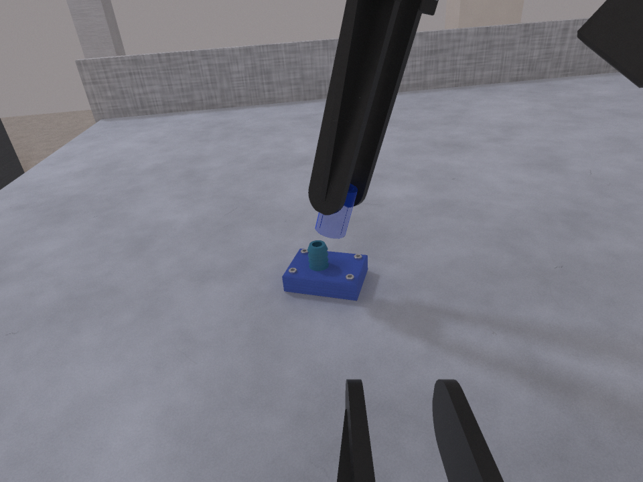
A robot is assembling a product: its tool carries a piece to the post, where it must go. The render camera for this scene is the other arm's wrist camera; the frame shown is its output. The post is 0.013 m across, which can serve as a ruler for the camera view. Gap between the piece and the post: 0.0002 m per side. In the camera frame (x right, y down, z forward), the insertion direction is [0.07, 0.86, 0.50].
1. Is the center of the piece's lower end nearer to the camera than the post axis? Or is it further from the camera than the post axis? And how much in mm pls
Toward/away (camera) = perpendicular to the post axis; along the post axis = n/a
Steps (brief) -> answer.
Leading end at (330, 231), post at (317, 244)
Gap along the axis ≈ 13.3 mm
Pushed straight on, it lands at (331, 250)
Its miss has a component of 6.9 px nearer to the camera
Scale that way ≈ 0.82 px/mm
Offset = 6.9 / 0.82 = 8.4 mm
Answer: Nearer, 8.4 mm

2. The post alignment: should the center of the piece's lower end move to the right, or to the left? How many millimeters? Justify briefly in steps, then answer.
Leading end at (330, 231), post at (317, 244)
Gap along the axis ≈ 13.3 mm
Pushed straight on, it lands at (331, 250)
Its miss has a component of 13.8 px to the right
Scale that way ≈ 1.6 px/mm
Offset = 13.8 / 1.6 = 8.6 mm
Answer: Left, 8.6 mm

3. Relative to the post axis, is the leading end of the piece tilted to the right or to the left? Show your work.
Leading end at (330, 231)
10 mm back along its center line: (334, 216)
If it were straight, that would be at (329, 216)
The difference has a component of 4.7 px to the right
At about 1.7 px/mm, that's 4.7 / 1.7 = 2.8 mm
Its rear end leans asin(2.8 / 10) = 16° that way, so its leading end points to the left
Answer: Left

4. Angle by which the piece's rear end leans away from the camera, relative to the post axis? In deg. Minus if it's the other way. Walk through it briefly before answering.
Leading end at (330, 231)
10 mm back along its center line: (334, 216)
If it were straight, that would be at (329, 216)
The difference has a component of 0.2 px further from the camera
At about 0.77 px/mm, that's 0.2 / 0.77 = 0.3 mm
Its rear end leans asin(0.3 / 10) = 2° that way, so its leading end points nearer to the camera
Answer: 2
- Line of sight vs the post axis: 60°
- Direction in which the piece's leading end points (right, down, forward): [-0.21, 0.86, 0.45]
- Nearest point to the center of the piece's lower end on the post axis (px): (315, 225)
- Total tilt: 16°
